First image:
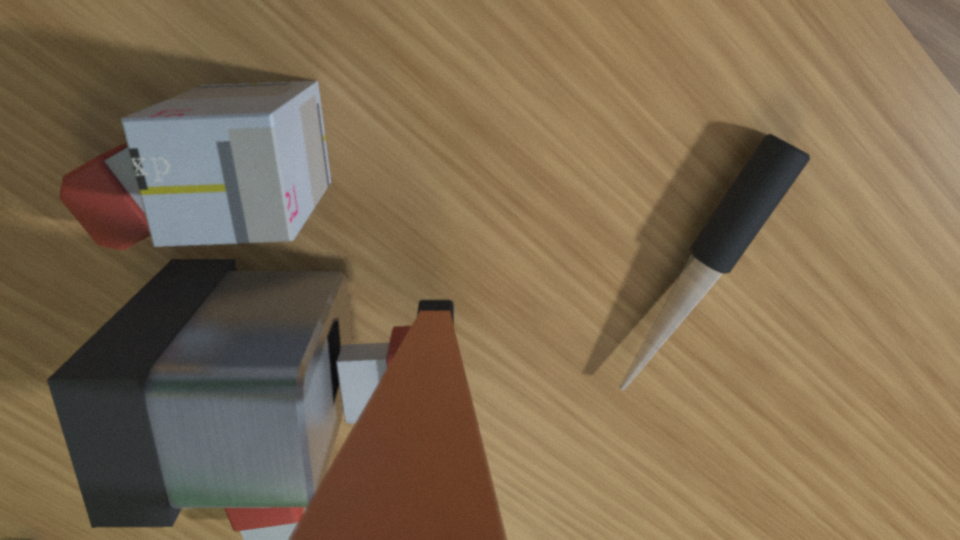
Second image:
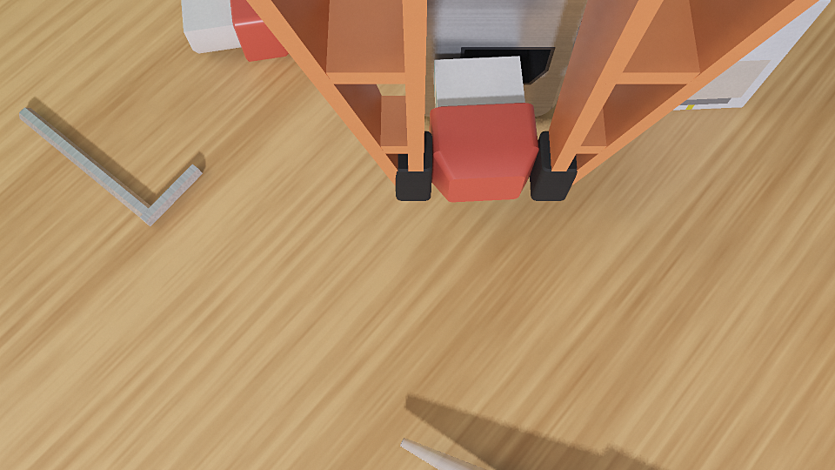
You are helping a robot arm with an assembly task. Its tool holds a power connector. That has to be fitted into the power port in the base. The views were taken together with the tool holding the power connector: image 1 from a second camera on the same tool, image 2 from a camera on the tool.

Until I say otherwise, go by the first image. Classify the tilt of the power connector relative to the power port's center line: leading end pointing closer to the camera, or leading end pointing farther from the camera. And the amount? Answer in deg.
1.4 deg farther
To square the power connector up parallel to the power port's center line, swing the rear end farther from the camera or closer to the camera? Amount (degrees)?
1.4 deg farther
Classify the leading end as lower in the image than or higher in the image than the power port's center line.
Lower
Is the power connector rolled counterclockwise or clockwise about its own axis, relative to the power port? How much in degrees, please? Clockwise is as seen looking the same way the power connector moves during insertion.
0.0 deg
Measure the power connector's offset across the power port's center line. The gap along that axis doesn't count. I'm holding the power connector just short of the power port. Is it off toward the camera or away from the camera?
It's off away from the camera.
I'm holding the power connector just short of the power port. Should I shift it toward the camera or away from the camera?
I should shift it toward the camera.
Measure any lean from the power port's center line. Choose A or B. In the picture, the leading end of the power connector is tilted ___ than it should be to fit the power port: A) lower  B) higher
A
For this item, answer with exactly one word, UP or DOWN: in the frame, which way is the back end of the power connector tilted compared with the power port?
UP
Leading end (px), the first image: [345, 378]
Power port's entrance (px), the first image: [335, 356]
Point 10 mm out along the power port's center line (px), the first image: [370, 356]
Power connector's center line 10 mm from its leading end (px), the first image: [379, 377]
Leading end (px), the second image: [474, 74]
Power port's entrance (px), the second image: [504, 66]
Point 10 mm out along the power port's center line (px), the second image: [506, 101]
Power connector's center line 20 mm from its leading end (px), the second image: [481, 145]
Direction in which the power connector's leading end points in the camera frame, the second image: [-0.05, -0.94, 0.34]
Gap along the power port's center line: 2 mm
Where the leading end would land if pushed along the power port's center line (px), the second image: [474, 66]
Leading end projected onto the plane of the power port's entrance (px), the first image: [337, 378]
